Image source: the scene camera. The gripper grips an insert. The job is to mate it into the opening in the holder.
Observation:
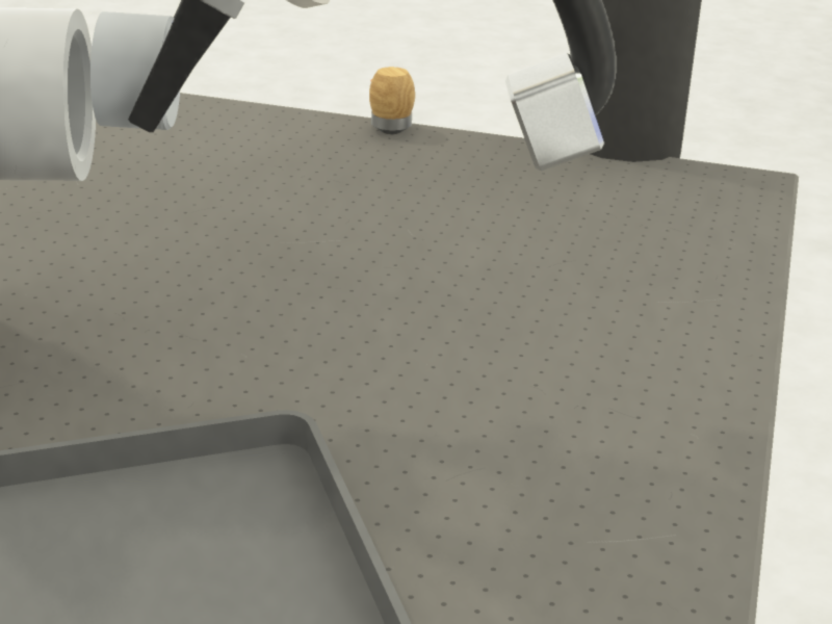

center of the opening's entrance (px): (80, 95)
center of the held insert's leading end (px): (102, 69)
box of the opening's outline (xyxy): [68, 36, 91, 154]
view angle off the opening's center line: 79.3°
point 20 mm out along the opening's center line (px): (146, 96)
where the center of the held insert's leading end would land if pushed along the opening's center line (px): (79, 68)
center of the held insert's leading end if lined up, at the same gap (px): (104, 96)

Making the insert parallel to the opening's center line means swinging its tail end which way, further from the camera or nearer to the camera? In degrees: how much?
further, 1.9°

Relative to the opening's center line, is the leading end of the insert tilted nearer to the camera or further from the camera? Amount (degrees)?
further, 1.9°
